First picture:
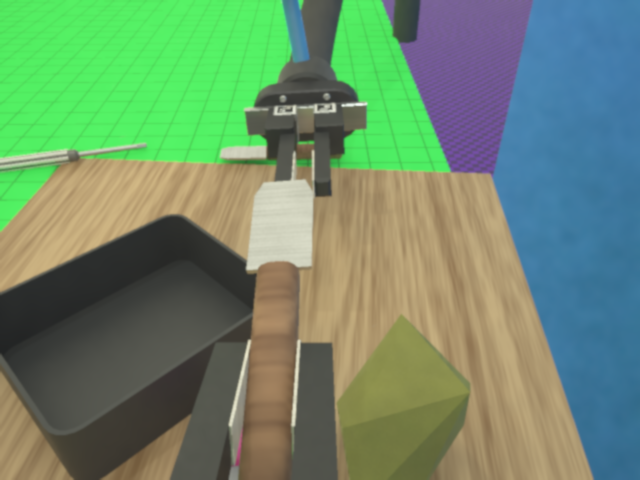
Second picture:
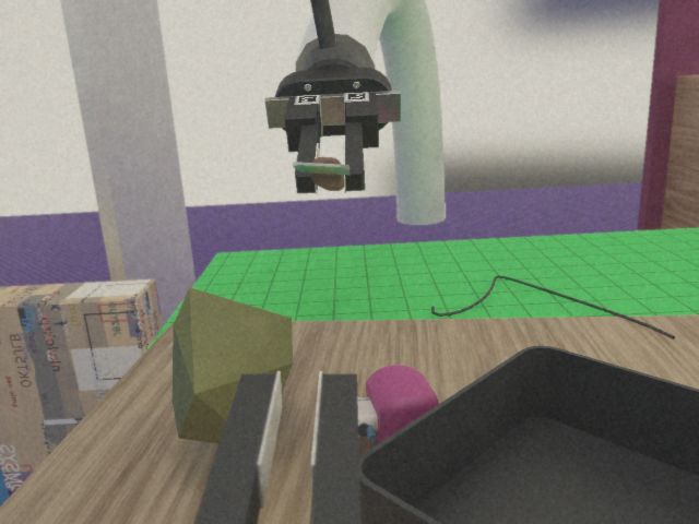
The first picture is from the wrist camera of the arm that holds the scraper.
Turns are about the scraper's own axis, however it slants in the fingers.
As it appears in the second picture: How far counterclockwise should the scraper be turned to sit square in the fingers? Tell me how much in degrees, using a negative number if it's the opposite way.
6

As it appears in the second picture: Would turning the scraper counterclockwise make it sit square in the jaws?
yes
